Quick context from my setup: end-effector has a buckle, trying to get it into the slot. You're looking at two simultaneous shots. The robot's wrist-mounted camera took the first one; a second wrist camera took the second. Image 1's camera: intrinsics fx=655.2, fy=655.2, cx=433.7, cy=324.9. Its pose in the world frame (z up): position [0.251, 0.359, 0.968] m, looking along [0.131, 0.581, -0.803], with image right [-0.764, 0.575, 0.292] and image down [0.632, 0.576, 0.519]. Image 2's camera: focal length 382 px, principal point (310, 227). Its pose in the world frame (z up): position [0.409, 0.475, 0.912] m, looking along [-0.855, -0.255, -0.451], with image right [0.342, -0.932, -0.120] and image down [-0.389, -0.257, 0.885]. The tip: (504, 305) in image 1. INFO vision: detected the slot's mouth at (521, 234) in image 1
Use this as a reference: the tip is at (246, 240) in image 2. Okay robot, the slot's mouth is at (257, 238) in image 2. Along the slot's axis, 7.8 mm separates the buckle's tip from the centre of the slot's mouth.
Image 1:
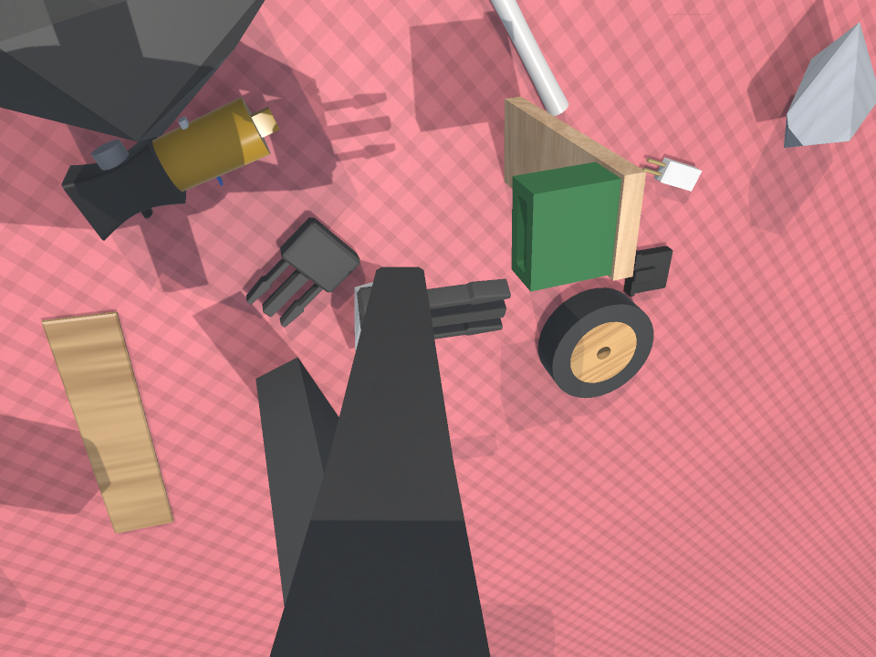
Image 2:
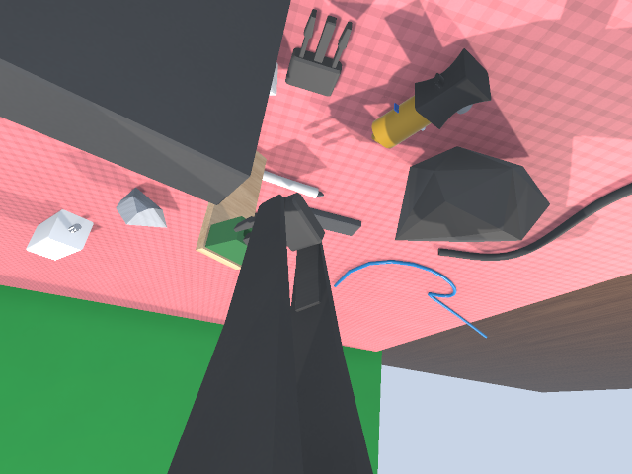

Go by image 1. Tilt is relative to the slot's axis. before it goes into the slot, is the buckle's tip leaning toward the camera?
yes
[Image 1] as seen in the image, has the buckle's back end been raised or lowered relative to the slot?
it's been raised.
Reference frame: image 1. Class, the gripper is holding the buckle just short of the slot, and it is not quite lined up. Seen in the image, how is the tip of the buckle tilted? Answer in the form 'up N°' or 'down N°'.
down 4°
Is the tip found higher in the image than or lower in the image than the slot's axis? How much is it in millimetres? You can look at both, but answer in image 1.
lower, 16 mm
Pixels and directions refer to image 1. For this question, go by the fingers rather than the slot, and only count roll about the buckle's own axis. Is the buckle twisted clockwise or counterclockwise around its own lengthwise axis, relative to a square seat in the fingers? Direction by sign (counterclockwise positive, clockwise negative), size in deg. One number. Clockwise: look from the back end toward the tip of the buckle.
-15
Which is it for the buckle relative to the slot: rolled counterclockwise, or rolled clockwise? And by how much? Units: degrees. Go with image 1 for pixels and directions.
clockwise, 26 degrees
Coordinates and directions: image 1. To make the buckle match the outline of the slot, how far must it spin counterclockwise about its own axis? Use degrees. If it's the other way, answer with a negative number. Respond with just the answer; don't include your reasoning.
+26
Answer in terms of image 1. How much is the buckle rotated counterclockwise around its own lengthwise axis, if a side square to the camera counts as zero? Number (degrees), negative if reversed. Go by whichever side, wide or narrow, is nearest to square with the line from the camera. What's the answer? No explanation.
+31
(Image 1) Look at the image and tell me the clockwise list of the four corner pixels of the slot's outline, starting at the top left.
(517, 194), (527, 202), (525, 273), (516, 263)
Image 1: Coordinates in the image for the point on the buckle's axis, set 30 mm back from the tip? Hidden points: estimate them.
(379, 322)
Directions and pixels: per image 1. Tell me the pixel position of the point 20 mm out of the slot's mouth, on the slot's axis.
(442, 249)
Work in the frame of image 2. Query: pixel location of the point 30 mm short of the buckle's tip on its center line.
(302, 220)
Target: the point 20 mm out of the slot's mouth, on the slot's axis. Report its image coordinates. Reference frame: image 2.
(289, 231)
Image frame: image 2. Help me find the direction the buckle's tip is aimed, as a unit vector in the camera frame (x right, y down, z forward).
[-0.82, 0.28, 0.51]
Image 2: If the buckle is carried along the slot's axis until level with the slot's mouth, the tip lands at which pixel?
(234, 243)
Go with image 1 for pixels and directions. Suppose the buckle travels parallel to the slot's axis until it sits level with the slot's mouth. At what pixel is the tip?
(534, 298)
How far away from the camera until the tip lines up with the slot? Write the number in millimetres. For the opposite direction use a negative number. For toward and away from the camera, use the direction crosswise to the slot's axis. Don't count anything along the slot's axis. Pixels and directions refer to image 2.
+16
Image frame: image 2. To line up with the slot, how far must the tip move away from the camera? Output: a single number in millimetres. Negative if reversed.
+16
